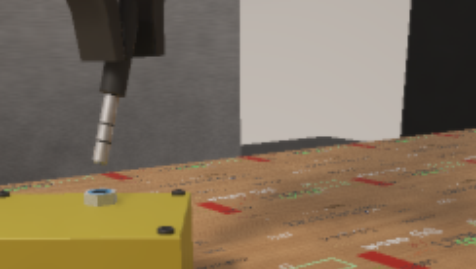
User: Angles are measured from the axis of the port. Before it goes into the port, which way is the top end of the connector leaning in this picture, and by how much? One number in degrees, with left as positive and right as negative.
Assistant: -14°
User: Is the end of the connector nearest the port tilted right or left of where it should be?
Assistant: left
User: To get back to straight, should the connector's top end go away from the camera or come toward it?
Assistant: Toward
